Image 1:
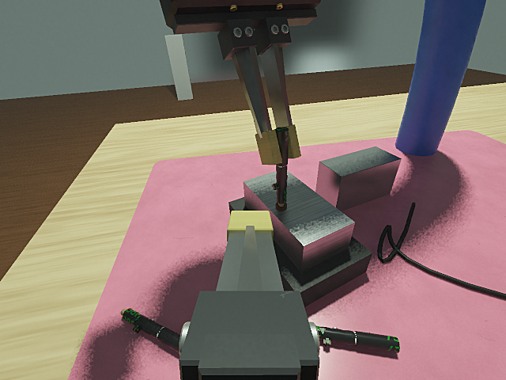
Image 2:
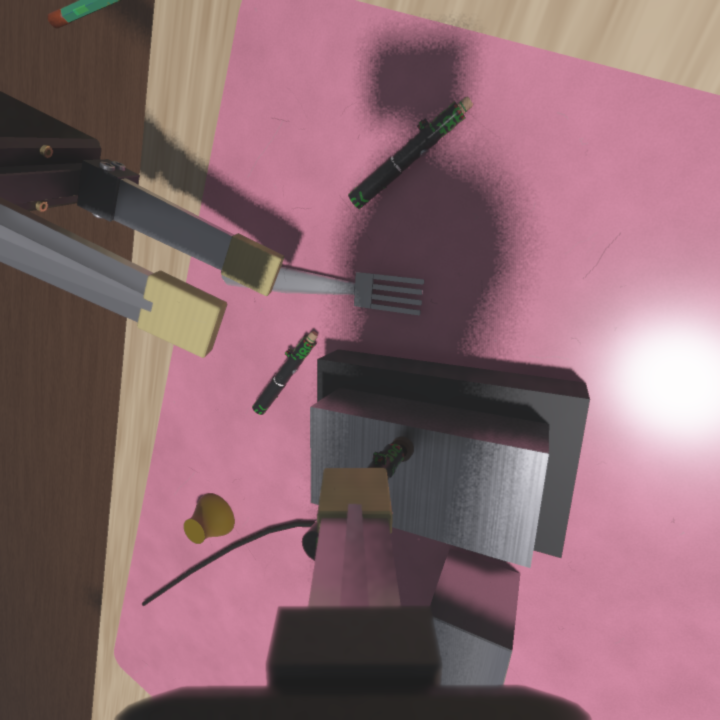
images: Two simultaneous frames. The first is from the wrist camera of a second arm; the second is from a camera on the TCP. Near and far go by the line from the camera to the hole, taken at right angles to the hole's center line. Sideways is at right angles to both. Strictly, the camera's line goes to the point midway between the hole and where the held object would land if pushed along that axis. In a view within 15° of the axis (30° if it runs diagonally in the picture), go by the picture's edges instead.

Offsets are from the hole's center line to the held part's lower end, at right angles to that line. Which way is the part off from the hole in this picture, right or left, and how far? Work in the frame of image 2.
Left, 1.4 mm
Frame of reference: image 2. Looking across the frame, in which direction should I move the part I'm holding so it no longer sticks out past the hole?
To the right.
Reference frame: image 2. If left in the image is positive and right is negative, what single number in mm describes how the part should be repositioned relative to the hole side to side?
-1.4 mm
